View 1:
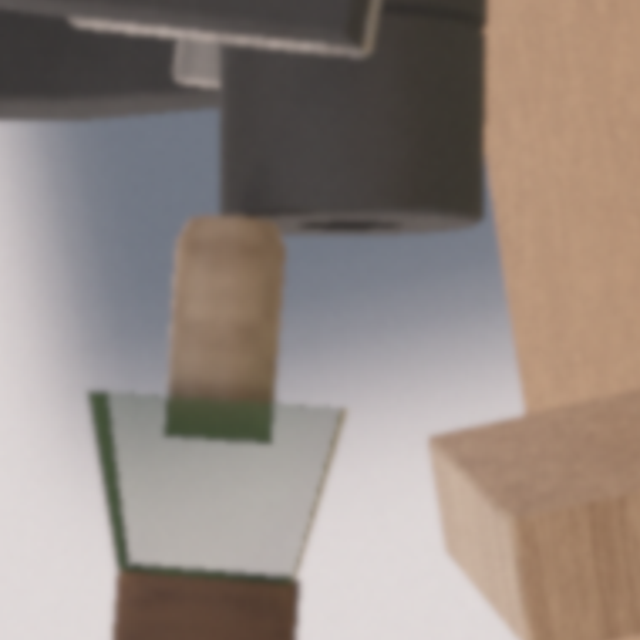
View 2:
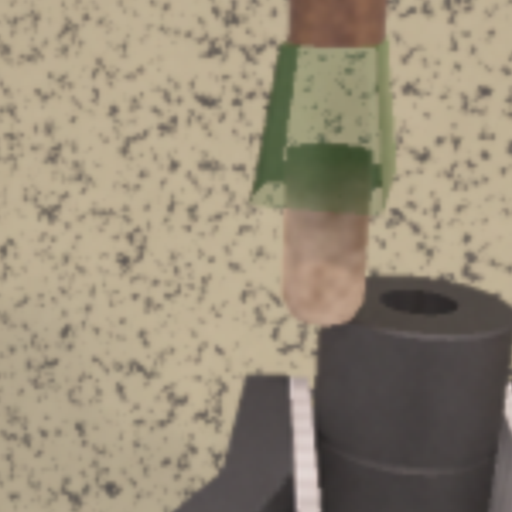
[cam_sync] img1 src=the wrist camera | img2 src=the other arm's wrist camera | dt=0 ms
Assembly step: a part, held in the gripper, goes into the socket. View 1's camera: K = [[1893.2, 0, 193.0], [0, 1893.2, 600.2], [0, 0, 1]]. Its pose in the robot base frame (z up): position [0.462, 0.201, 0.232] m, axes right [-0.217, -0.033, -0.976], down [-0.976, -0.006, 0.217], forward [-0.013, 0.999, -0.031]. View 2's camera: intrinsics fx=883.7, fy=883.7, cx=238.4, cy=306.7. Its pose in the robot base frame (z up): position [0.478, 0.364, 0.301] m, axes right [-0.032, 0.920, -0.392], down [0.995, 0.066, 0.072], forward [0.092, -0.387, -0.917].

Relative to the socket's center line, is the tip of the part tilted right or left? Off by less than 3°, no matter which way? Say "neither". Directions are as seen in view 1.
right

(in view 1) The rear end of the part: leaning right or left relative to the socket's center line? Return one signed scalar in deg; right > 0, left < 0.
-4

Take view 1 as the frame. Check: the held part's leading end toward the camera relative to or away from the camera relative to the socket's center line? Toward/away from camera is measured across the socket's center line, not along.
toward

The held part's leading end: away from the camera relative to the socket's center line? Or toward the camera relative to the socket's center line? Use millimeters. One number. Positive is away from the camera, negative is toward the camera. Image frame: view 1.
-8.3

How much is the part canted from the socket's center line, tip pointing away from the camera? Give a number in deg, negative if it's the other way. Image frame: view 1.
0
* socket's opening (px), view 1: [350, 225]
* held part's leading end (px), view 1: [233, 221]
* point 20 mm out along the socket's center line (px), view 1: [348, 486]
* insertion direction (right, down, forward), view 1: [0.00, -0.99, -0.11]
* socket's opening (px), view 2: [418, 301]
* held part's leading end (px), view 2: [321, 312]
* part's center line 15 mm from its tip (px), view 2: [329, 161]
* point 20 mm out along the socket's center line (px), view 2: [440, 106]
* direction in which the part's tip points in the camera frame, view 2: [-0.01, 0.92, 0.38]
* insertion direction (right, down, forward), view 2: [-0.04, 0.95, 0.32]
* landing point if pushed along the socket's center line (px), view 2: [321, 315]
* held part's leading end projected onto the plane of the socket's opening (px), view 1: [233, 216]

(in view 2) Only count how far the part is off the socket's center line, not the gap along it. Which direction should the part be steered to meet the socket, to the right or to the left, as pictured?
It should be steered to the right.

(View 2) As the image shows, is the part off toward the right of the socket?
No
